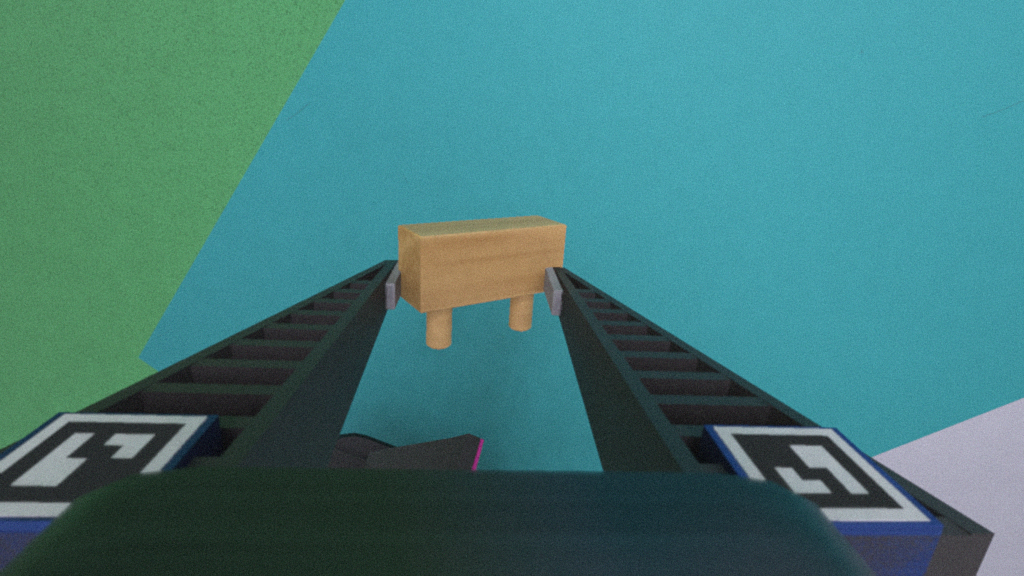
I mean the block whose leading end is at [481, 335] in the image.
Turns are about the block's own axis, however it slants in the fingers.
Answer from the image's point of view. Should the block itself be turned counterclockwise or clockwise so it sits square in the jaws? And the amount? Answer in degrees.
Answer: 31° clockwise

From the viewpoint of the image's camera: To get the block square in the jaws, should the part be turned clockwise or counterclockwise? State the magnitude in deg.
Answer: 31° clockwise

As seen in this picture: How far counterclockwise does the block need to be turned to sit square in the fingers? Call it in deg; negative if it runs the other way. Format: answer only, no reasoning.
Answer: -31
